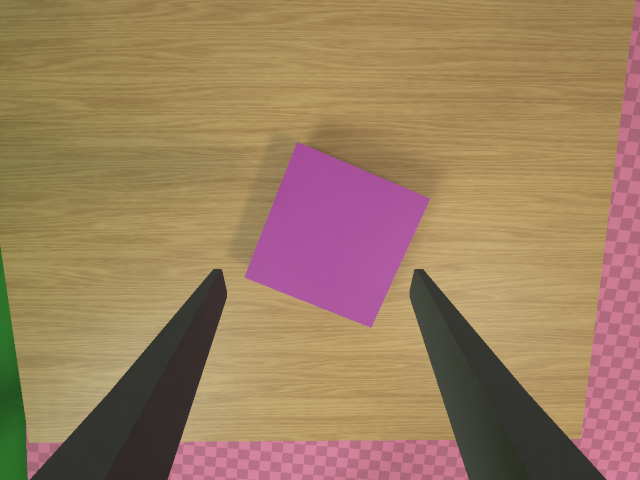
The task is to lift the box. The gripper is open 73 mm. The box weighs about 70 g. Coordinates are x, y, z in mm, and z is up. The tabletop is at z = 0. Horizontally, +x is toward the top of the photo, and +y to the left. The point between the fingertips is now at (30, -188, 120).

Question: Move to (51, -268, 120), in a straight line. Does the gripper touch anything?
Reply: No

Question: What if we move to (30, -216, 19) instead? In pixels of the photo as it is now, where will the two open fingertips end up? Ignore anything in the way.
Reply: (306, 244) and (405, 244)

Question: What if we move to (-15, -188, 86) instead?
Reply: (249, 347) and (387, 346)

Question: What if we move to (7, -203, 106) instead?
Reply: (269, 323) and (432, 323)

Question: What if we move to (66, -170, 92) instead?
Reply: (201, 189) and (356, 189)

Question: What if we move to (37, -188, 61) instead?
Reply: (255, 242) and (378, 242)

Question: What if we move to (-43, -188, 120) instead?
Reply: (232, 448) and (404, 447)

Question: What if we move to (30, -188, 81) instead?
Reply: (248, 260) and (387, 259)

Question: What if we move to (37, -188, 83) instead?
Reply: (247, 247) and (389, 247)
